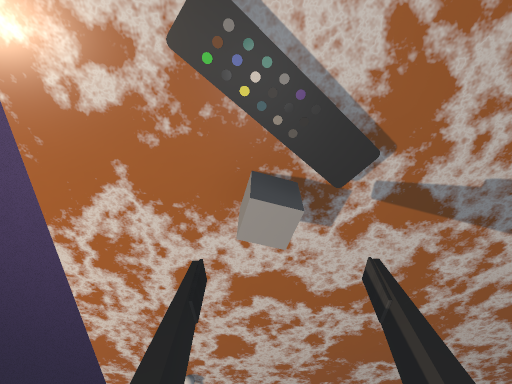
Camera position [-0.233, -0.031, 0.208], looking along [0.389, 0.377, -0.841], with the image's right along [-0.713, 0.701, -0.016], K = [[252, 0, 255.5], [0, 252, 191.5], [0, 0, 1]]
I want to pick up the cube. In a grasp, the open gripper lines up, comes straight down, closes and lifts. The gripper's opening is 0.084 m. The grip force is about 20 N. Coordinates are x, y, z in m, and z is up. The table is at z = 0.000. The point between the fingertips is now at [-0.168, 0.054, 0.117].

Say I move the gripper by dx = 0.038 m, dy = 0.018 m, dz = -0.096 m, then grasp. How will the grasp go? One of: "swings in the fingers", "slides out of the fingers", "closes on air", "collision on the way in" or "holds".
holds
